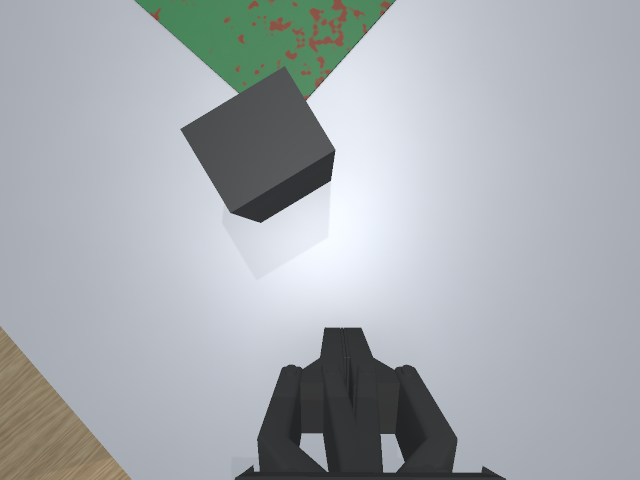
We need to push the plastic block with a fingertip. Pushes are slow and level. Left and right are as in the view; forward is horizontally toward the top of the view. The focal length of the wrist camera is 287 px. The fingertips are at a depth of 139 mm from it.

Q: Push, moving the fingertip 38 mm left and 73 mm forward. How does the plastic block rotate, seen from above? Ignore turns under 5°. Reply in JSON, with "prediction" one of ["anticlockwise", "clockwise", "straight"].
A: {"prediction": "clockwise"}
